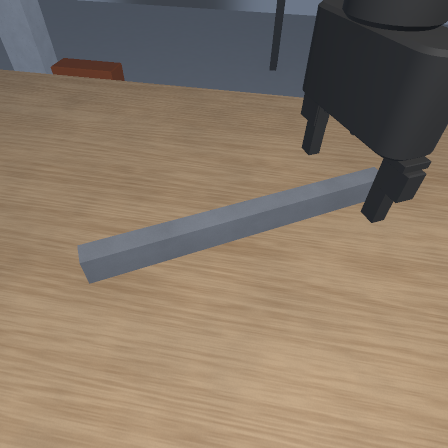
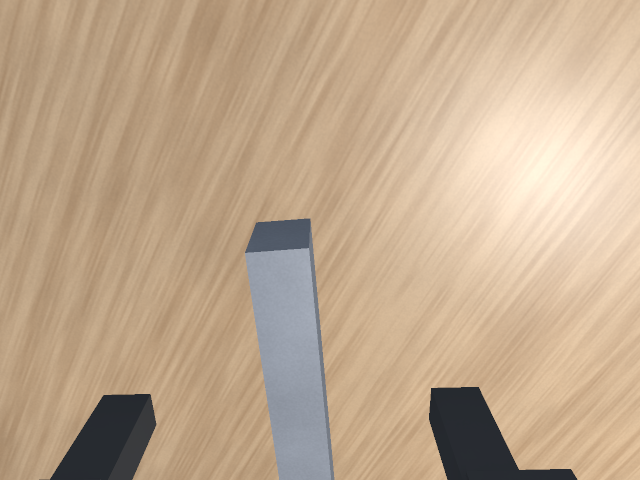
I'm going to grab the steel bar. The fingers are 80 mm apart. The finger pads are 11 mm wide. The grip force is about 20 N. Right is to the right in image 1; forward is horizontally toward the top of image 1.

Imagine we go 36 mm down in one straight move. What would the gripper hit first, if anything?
The table
